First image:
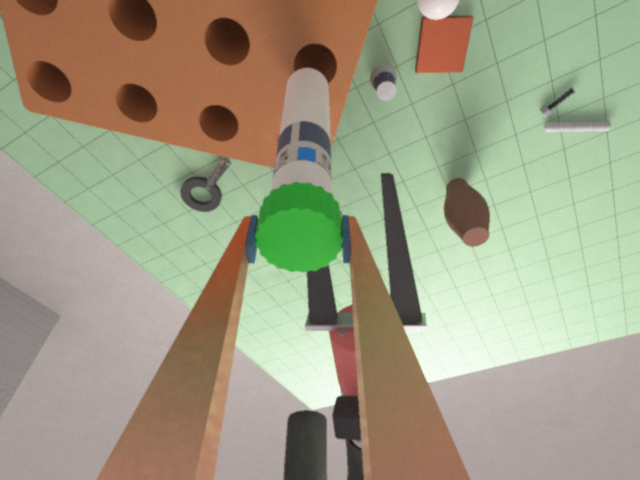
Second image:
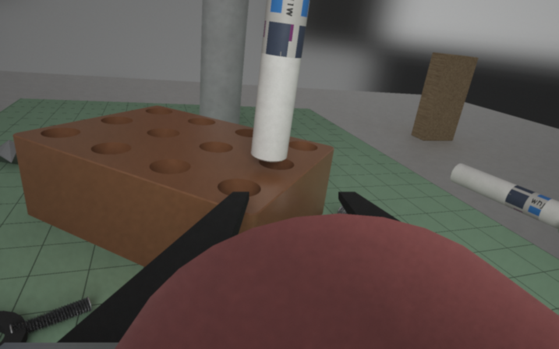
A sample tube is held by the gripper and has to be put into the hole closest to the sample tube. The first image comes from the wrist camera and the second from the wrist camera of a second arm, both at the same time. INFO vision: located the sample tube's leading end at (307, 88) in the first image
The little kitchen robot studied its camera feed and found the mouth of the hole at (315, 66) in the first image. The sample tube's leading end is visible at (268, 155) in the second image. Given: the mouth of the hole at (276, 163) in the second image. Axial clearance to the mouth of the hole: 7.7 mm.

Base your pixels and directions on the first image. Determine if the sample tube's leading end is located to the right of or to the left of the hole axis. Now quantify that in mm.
Left, 3.1 mm
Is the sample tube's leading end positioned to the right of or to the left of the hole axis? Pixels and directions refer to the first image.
Left
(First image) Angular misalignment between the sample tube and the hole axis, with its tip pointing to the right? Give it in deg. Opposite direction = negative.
-1.2
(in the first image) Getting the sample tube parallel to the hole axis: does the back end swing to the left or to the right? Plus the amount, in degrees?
Left, 1.2 degrees
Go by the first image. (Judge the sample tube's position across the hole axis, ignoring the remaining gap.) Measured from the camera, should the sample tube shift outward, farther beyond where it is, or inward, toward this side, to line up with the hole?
Inward
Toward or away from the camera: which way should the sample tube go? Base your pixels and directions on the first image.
Toward the camera
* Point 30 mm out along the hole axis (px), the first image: (313, 87)
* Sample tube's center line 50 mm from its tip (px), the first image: (305, 131)
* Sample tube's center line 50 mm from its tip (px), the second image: (278, 78)
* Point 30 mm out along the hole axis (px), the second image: (281, 120)
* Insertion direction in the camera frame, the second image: [-0.11, 0.92, 0.38]
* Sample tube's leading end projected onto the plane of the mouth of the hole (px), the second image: (267, 166)
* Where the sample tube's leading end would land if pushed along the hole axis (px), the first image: (308, 83)
